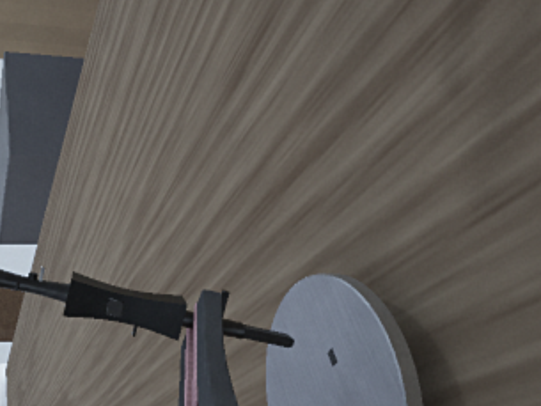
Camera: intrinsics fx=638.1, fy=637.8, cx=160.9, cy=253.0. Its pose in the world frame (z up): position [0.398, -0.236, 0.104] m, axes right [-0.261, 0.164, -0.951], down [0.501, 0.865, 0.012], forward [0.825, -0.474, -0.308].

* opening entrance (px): (332,357)
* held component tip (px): (292,341)
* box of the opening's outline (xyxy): [327, 347, 337, 367]
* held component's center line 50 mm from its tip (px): (94,299)
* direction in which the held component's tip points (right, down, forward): [0.97, 0.22, 0.13]
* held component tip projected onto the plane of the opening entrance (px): (330,339)
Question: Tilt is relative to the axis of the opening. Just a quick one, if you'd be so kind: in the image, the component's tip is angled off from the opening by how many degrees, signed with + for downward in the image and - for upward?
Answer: +15°
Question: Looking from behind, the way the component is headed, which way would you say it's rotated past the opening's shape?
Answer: Counterclockwise.
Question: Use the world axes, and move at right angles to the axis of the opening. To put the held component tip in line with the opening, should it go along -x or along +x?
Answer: +x
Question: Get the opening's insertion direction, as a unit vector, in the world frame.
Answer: [0.00, 0.00, -1.00]
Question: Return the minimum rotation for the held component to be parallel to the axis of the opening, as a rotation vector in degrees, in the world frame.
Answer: [-17, -2, 0]
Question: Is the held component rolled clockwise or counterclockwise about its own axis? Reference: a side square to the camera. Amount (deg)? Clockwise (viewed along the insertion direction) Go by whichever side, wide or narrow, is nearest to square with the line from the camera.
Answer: Can't tell exactly from this view: somewhere between 52° clockwise and 3° clockwise. I'd look again from closer, or from another side.
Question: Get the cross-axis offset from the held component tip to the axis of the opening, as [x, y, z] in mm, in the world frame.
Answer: [1.6, 4.2, 0.0]
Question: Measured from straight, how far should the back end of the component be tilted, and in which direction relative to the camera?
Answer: 8°, toward the camera
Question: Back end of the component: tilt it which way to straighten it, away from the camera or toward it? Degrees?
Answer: Toward the camera, 8°
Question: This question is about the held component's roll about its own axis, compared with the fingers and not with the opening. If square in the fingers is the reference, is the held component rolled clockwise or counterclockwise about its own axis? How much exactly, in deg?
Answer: Can't tell exactly from this view: probably between 1° counterclockwise and 50° counterclockwise. A closer look or another angle would help.
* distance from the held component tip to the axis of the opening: 4.5 mm
